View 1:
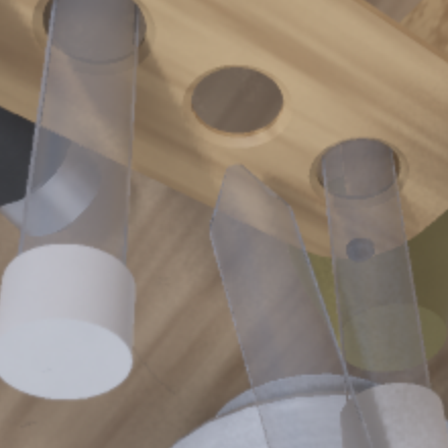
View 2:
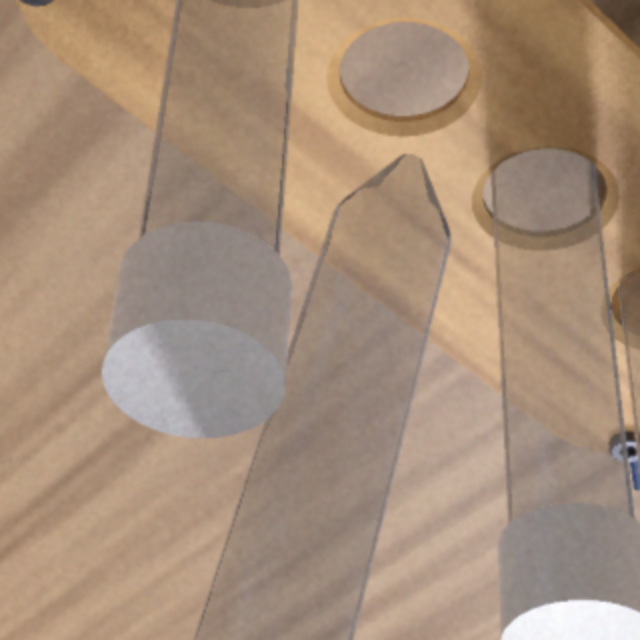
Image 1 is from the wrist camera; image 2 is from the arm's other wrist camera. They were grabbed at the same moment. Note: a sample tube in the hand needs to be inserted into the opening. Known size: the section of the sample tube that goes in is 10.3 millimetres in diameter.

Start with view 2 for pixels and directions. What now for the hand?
Tilt the sample tube's rear end 10° right and 3° to the far side, pivoting on its leading end. Then push it straight in.
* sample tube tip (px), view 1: [235, 171]
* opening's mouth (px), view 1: [237, 107]
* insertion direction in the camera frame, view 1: [-0.14, -0.75, 0.65]
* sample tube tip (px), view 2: [410, 164]
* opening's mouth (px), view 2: [403, 79]
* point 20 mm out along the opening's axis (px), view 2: [403, 230]
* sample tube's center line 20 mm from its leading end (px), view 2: [365, 320]
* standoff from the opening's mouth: 11.9 mm
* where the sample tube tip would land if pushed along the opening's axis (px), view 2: [410, 78]
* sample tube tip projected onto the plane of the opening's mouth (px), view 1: [233, 109]

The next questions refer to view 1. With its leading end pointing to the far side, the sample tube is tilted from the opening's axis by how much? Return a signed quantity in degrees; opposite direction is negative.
-1

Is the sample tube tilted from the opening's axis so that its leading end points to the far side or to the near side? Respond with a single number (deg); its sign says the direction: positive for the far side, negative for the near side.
-1
